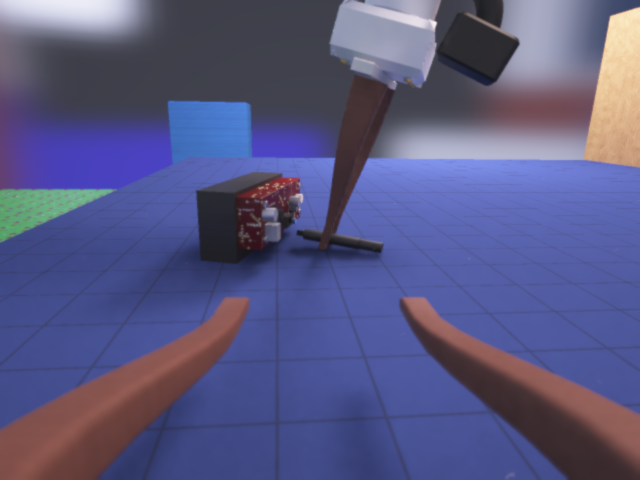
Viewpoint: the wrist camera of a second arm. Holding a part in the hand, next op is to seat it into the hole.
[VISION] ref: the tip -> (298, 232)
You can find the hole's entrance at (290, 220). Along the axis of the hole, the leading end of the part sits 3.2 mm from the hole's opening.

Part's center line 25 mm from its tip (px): (332, 238)
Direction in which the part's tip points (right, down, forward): [-0.94, -0.18, 0.28]
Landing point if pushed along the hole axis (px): (293, 232)
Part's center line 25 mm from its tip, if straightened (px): (333, 235)
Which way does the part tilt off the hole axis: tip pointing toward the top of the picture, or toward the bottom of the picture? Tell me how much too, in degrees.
6° up
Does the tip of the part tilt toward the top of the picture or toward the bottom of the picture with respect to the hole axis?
Up
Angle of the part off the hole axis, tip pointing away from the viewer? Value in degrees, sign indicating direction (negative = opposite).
4
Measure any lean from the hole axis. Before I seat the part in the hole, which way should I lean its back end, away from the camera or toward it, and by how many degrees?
Away from the camera, by 4 degrees.
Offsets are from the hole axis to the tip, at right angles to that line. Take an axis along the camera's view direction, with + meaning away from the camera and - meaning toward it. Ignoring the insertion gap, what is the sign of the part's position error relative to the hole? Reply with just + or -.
+
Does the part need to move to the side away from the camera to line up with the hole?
No
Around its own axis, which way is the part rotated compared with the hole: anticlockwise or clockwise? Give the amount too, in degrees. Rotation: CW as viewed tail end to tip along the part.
Can't tell exactly from this view: probably between 19° clockwise and 31° anticlockwise. A closer look or another angle would help.
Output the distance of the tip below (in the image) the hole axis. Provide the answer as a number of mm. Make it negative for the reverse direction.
7.6
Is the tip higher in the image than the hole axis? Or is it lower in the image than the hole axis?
Lower
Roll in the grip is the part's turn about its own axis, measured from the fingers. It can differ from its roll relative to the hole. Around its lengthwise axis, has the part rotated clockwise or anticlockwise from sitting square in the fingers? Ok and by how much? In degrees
Unclear from this view: somewhere between 54° clockwise and 3° clockwise. A closer look or another angle would help.
